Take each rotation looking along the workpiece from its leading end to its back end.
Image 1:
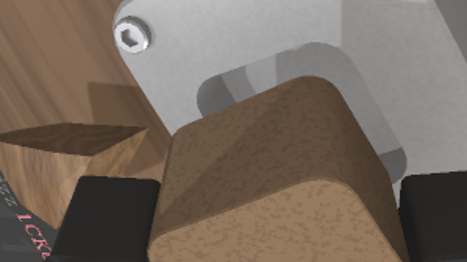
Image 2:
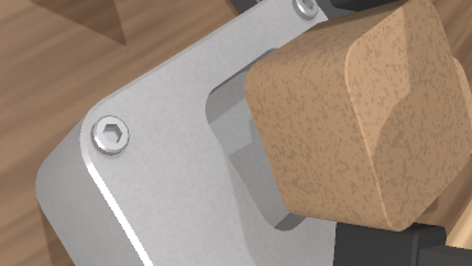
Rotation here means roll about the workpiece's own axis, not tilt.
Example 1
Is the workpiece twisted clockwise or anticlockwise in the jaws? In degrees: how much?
Clockwise, 27°
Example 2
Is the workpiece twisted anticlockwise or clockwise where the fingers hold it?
Clockwise
